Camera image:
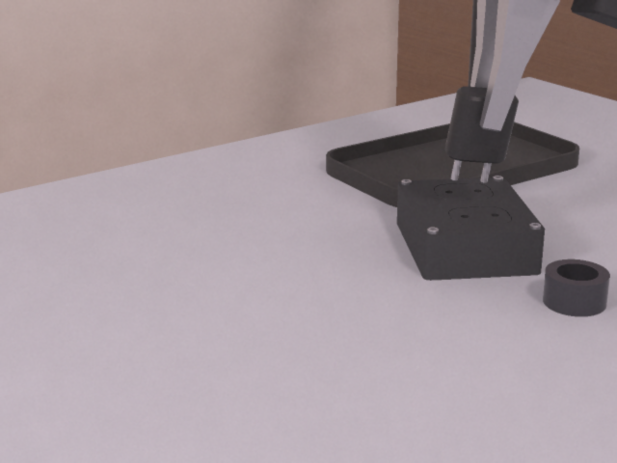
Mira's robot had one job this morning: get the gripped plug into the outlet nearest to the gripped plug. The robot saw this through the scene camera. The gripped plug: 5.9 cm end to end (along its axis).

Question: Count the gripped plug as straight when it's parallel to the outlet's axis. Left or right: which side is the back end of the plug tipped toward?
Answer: Right

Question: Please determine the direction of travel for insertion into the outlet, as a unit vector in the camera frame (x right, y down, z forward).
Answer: [0.00, 0.92, 0.39]

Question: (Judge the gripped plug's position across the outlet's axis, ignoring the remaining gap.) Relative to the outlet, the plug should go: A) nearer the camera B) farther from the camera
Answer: A

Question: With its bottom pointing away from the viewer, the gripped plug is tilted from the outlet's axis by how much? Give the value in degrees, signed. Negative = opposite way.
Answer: 5

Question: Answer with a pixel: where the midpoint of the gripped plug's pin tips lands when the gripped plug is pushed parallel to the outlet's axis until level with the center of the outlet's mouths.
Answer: (467, 209)

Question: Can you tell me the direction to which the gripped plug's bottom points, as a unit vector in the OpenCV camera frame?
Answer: [-0.13, 0.87, 0.48]

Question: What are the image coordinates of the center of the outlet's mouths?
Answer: (479, 215)

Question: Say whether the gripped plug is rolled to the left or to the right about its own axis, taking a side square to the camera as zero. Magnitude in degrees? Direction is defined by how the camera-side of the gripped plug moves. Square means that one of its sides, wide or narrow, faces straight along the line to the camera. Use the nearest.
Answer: Right, 18 degrees

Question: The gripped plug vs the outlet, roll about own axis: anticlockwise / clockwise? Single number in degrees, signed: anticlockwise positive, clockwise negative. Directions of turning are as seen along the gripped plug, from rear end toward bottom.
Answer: 0

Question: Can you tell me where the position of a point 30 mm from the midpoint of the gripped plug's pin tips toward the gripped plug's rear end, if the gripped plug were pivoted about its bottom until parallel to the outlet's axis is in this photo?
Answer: (471, 134)

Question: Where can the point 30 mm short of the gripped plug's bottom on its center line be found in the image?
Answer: (478, 136)

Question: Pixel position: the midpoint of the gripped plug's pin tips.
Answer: (468, 180)

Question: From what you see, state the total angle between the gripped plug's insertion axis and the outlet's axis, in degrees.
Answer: 10 degrees
